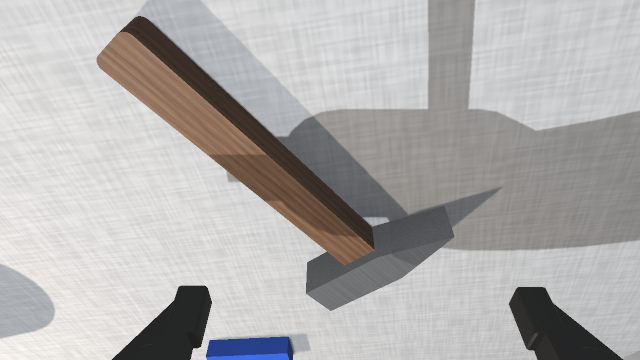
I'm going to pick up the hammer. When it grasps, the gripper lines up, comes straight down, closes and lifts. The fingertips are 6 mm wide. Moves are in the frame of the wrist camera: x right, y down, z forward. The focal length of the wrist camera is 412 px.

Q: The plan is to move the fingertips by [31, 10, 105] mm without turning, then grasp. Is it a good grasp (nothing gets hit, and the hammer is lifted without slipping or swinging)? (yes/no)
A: yes
